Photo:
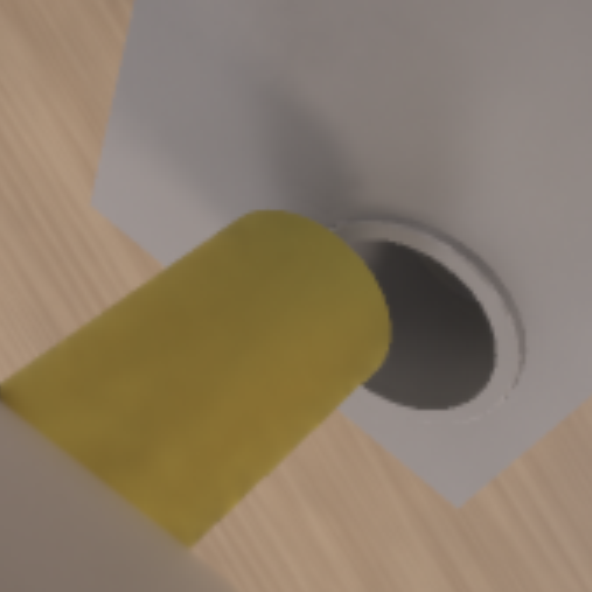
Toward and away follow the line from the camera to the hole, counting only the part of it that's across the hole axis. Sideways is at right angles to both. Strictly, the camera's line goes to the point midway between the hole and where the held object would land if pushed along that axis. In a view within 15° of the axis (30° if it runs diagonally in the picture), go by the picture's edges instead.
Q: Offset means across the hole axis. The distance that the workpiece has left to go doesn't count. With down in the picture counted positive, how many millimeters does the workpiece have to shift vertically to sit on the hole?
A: 12.5 mm
